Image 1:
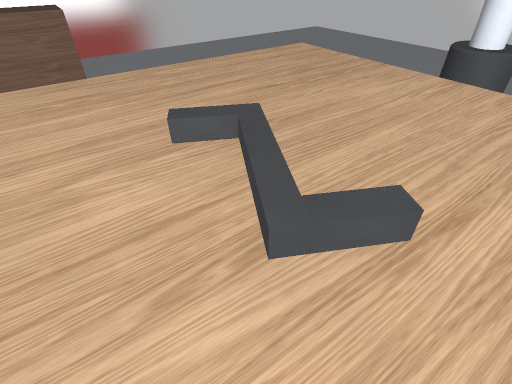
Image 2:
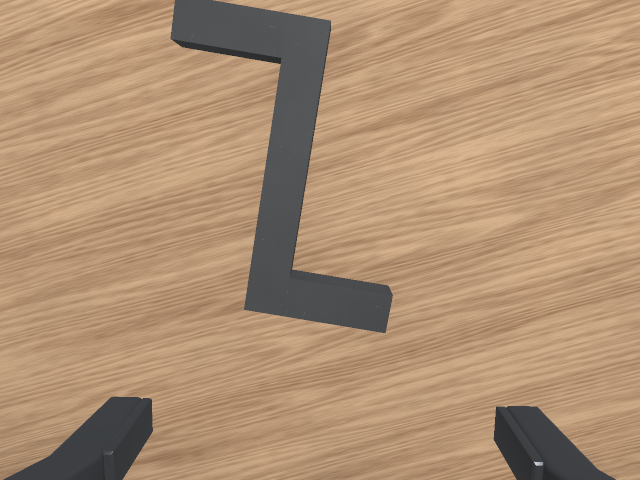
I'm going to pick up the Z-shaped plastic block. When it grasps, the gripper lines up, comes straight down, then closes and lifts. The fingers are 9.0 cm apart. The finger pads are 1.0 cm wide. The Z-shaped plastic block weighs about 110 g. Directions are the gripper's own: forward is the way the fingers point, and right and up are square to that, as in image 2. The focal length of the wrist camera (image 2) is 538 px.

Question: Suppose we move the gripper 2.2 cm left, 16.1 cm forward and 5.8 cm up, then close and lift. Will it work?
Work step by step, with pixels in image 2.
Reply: Open fingertips: (203, 171) and (369, 174)
Their height above the table: 0.5 cm
Way in: clear.
The fingers overlap it by 1.6 cm from their tips.
Width at the pads: 2.2 cm
Once gripped, the pads press on it about 10° from head-on.
Weight: about 110 g
Center of mass: (287, 170), 0.1 cm horizontally from the middle of where it's gripped
The pads can hold that.
Answer: Yes

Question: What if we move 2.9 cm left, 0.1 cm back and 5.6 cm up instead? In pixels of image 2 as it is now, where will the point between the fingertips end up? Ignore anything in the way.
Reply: (210, 203)

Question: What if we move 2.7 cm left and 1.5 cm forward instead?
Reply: (228, 391)
